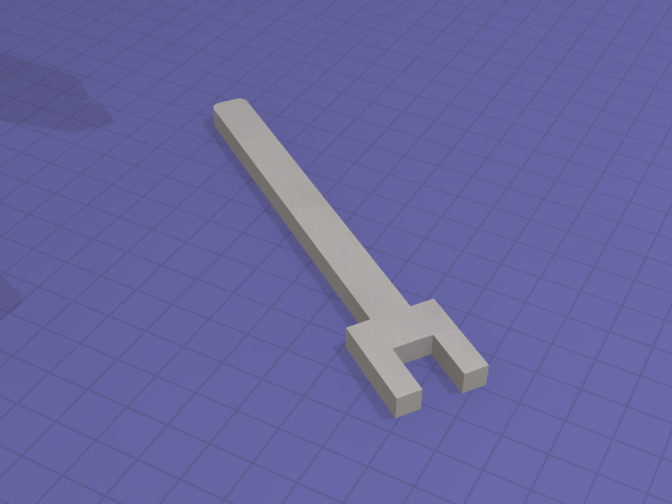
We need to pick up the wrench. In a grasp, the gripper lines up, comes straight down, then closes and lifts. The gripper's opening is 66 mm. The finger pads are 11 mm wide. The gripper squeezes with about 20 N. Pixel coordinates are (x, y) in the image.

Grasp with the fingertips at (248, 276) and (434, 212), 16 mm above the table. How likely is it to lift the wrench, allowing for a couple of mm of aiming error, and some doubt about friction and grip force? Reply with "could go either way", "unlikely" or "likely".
unlikely
